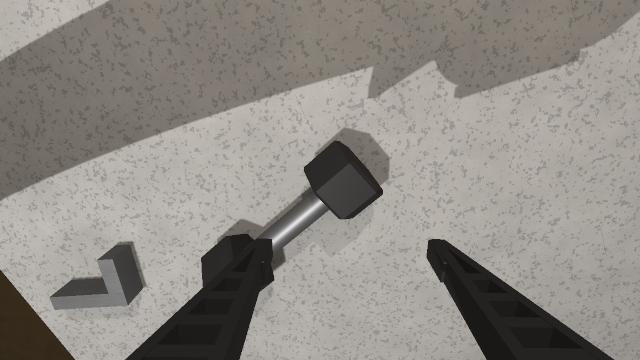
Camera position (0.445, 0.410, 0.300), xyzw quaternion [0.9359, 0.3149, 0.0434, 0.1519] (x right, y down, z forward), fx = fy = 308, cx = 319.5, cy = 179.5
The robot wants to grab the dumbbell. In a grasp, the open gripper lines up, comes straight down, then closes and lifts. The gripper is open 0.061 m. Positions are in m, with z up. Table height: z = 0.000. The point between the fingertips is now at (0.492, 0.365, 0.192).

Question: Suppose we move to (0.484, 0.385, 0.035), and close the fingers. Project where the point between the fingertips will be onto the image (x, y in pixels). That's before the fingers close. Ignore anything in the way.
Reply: (343, 132)

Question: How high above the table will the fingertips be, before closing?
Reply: 0.035 m

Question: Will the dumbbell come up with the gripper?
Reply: No

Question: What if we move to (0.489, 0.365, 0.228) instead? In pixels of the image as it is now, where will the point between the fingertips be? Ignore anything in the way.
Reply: (352, 309)

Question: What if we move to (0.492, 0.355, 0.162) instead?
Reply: (331, 231)
